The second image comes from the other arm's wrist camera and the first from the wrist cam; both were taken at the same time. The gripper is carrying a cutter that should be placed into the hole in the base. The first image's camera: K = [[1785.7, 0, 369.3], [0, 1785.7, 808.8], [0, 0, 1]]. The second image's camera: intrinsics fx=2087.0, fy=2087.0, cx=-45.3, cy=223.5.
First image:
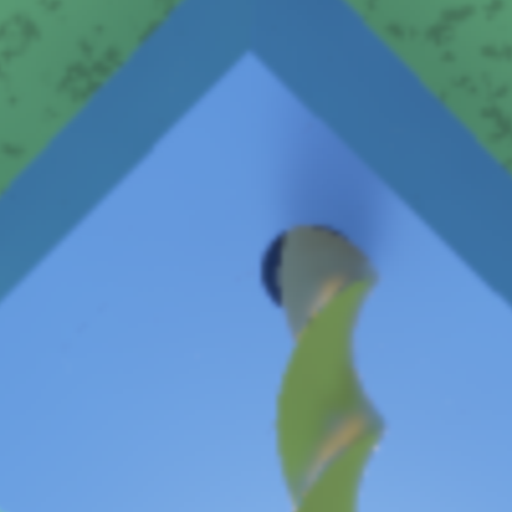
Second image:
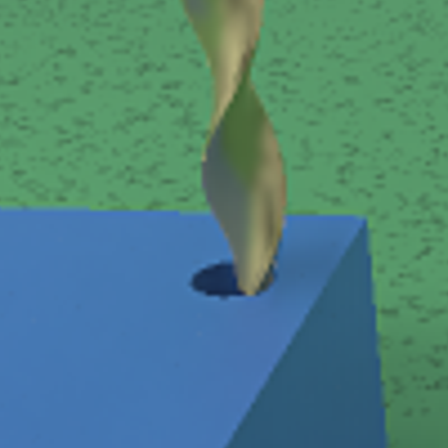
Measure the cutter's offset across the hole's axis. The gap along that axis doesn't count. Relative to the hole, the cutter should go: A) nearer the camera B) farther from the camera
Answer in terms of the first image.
B
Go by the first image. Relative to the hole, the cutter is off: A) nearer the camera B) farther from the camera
A
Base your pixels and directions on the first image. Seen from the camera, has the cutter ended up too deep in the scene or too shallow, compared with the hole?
Too shallow
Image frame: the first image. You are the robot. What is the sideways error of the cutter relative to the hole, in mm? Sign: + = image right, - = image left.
+2.0 mm
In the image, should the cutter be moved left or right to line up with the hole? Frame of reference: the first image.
Left
